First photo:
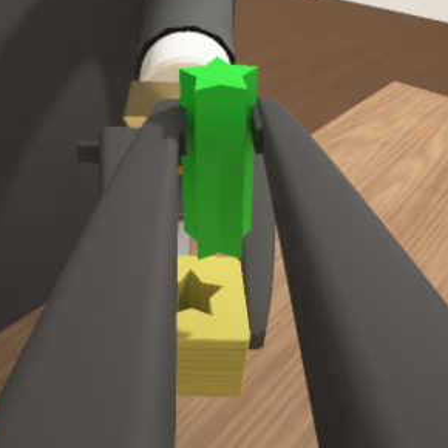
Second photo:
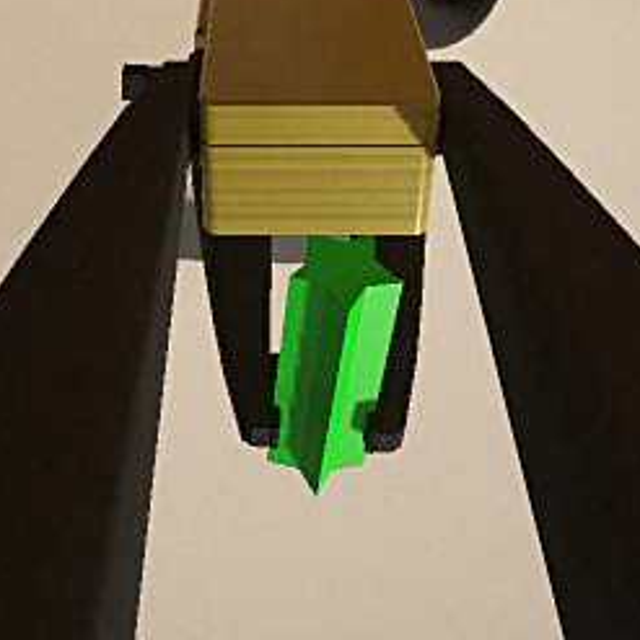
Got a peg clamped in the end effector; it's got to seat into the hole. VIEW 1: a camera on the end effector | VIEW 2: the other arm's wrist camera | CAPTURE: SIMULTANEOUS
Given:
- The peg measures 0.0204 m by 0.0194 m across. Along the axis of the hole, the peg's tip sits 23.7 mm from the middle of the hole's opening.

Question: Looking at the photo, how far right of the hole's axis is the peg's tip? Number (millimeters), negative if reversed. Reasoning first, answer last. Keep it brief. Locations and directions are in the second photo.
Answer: Tip at (344,265), hole at (311,166)
Gap along the axis ≈ 23.7 mm
Pushed straight in, it lands at (350,159)
Its miss has a component of 38.2 px right
Scale that way ≈ 5.93 px/mm
Offset = 38.2 / 5.93 = 6.4 mm
So: +6.4
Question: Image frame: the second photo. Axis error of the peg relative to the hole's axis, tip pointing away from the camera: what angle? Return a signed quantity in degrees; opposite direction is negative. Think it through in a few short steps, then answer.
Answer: Tip at (344,265)
50 mm back along its center line: (316,432)
If it were straight, that would be at (335,450)
The difference has a component of 15.7 px farther from the camera
At about 4.15 px/mm, that's 15.7 / 4.15 = 3.8 mm
Its tail end leans asin(3.8 / 50) = 4° that way, so its tip points closer to the camera
So: -4
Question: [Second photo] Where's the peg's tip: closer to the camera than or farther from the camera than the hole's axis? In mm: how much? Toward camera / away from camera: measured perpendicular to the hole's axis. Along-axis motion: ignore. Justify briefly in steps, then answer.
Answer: Tip at (344,265), hole at (311,166)
Gap along the axis ≈ 23.7 mm
Pushed straight in, it lands at (350,159)
Its miss has a component of 9.1 px farther from the camera
Scale that way ≈ 3.51 px/mm
Offset = 9.1 / 3.51 = 2.6 mm
So: 2.6 mm farther
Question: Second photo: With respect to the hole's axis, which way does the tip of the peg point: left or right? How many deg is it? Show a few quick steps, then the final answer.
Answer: Tip at (344,265)
50 mm back along its center line: (316,432)
If it were straight, that would be at (335,450)
The difference has a component of 19.5 px left
At about 4.82 px/mm, that's 19.5 / 4.82 = 4.0 mm
Its tail end leans asin(4.0 / 50) = 5° that way, so its tip points right
So: 5 deg right
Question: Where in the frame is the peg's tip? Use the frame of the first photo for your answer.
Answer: (217,238)
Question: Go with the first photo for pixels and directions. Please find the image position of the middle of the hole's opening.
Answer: (191,293)
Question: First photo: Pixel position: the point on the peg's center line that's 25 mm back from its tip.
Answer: (218,170)
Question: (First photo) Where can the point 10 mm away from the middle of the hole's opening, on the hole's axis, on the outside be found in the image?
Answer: (193,268)
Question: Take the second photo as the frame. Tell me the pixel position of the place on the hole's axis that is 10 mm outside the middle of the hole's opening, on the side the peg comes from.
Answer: (310,213)
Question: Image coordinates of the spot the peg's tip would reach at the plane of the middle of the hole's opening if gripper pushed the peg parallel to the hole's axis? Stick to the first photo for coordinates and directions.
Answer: (212,298)
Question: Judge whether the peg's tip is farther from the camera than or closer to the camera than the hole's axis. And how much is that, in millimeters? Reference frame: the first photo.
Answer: 1.4 mm closer
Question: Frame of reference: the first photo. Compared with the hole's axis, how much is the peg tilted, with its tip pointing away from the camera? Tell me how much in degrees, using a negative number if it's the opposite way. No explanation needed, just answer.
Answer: +5
